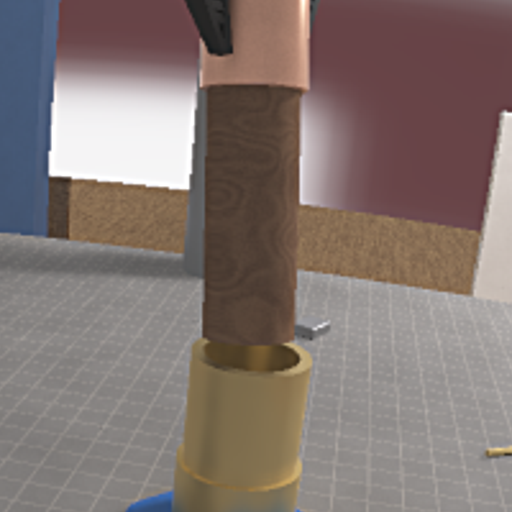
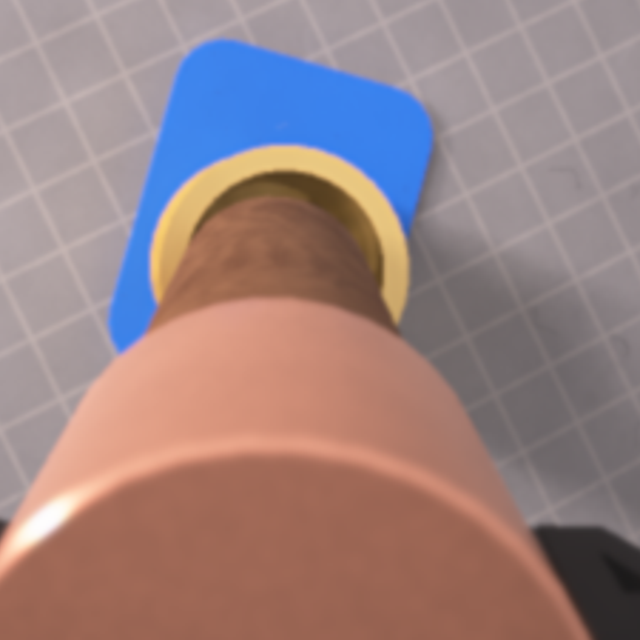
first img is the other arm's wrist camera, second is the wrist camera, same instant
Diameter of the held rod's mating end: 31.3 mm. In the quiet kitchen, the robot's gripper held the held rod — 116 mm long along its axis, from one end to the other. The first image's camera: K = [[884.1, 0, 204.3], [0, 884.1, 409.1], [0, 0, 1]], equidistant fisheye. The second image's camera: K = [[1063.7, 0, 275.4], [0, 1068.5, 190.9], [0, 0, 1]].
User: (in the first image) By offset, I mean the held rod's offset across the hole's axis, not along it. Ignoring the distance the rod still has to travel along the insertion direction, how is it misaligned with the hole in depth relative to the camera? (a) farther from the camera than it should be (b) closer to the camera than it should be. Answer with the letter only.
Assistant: a
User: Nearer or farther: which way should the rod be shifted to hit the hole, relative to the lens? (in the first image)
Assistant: Nearer
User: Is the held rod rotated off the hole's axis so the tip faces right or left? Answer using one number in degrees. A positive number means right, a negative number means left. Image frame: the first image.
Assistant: 5
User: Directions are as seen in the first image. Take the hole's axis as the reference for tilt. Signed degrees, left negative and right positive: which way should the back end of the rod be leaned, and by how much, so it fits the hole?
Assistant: +5°
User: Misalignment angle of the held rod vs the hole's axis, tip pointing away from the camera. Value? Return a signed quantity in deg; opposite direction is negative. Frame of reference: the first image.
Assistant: -10
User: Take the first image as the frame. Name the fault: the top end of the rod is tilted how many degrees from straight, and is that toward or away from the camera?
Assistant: 10 degrees away from the camera
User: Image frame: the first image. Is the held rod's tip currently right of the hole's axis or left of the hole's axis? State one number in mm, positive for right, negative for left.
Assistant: -2
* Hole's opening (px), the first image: [252, 353]
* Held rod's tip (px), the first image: [248, 337]
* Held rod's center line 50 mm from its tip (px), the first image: [252, 189]
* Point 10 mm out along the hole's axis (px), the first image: [255, 325]
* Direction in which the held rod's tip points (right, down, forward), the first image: [-0.02, 0.97, 0.25]
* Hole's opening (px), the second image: [285, 270]
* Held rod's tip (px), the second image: [273, 294]
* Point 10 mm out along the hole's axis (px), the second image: [292, 272]
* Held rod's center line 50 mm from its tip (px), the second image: [272, 389]
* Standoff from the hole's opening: 4 mm
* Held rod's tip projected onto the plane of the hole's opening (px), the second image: [271, 292]
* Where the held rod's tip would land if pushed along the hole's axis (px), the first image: [247, 348]
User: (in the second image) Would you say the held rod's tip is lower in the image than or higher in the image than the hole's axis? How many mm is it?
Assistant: Lower, 4 mm
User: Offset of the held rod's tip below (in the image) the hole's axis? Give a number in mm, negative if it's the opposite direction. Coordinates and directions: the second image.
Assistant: 4
